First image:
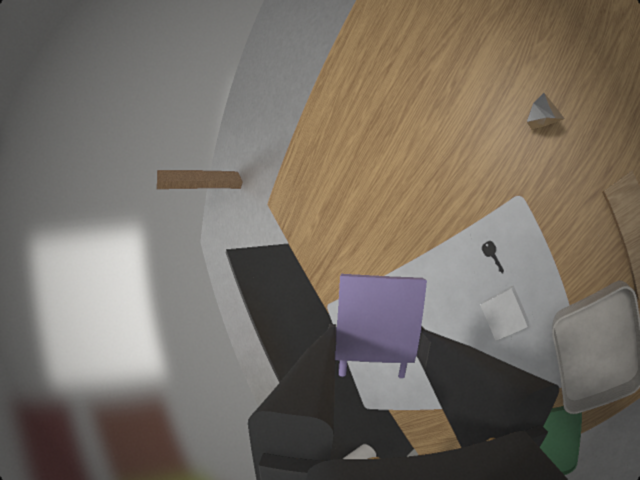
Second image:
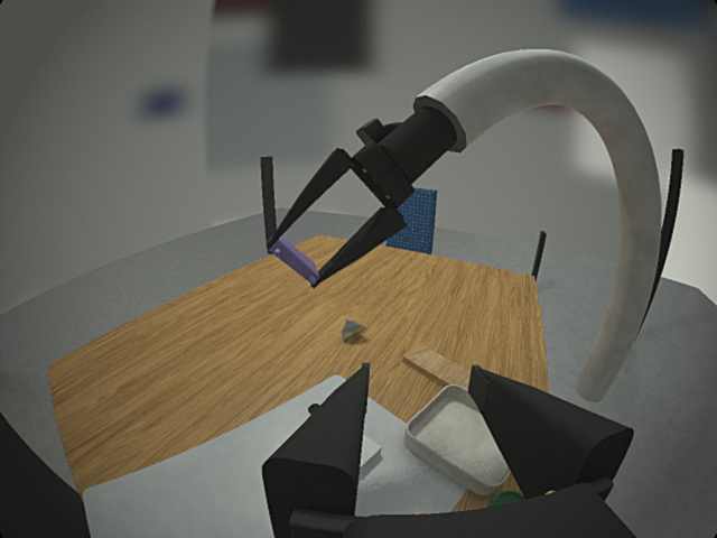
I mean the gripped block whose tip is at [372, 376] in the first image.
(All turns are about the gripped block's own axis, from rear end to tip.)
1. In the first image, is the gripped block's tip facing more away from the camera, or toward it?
away
